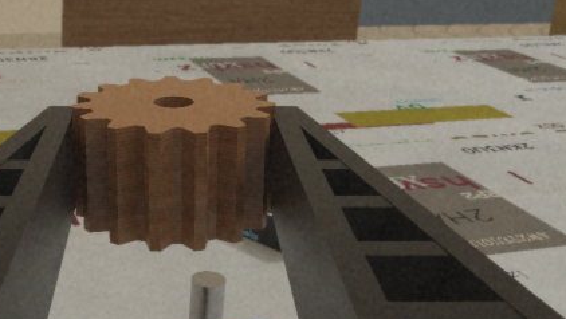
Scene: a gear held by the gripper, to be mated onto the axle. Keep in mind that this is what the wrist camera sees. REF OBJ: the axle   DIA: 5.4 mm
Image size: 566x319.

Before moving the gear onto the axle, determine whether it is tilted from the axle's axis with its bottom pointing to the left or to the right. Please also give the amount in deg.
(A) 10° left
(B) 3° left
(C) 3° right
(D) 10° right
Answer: C

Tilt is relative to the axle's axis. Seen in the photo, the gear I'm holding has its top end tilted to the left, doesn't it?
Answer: Yes

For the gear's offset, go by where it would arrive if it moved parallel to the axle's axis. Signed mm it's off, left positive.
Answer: 6.1 mm

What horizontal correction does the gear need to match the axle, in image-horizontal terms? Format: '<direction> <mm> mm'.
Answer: right 6.1 mm
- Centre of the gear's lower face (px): (173, 208)
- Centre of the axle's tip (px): (208, 279)
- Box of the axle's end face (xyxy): [191, 270, 225, 287]
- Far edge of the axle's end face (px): (208, 271)
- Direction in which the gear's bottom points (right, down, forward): [0.00, 0.95, 0.32]
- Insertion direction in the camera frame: [-0.05, 0.94, 0.33]
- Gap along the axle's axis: 11.7 mm
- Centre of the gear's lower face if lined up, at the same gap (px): (213, 210)
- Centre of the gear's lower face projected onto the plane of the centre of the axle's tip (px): (169, 277)
